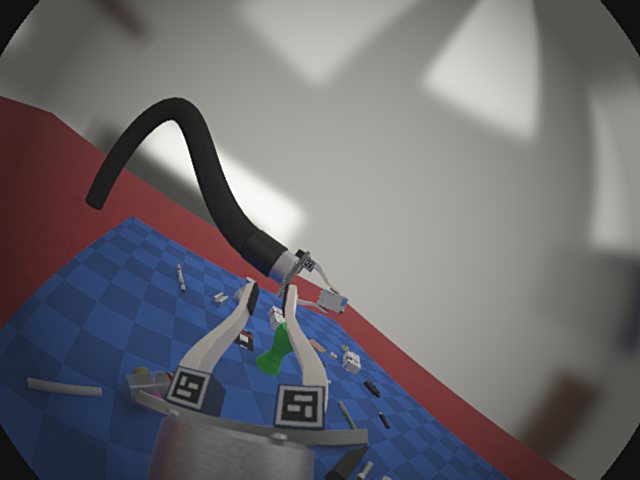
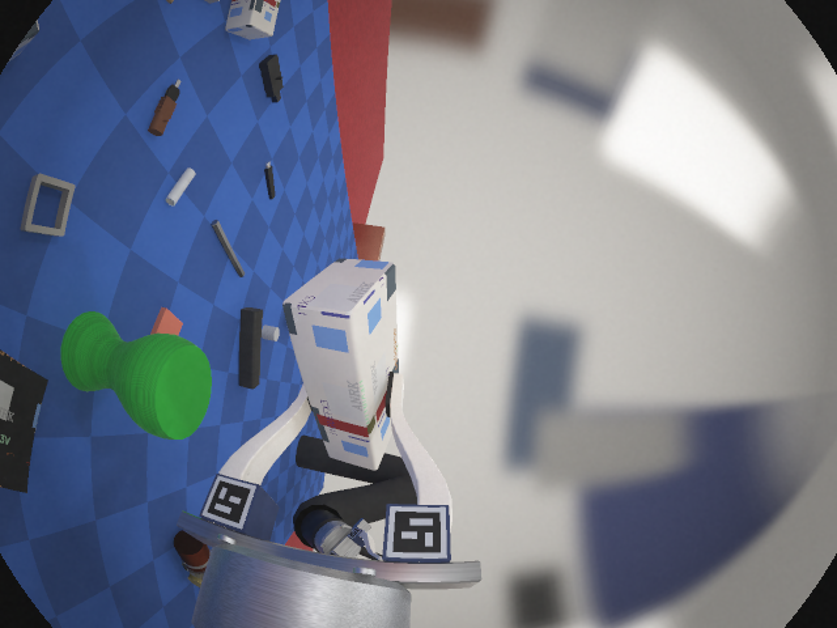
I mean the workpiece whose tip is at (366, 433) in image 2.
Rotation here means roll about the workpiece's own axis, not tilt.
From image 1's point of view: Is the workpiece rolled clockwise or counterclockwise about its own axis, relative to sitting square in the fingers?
counterclockwise
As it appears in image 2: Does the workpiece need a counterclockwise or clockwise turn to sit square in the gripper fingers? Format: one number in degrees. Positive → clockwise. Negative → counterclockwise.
-13
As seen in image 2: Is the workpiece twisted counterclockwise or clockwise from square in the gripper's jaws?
clockwise
